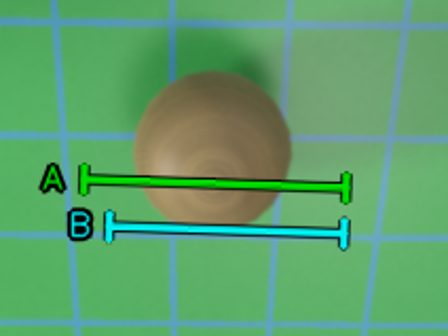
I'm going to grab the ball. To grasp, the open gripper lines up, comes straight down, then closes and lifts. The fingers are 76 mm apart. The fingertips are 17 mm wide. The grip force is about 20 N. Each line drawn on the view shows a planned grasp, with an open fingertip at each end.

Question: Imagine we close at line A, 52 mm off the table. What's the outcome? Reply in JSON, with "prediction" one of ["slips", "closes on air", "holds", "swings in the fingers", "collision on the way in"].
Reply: {"prediction": "closes on air"}
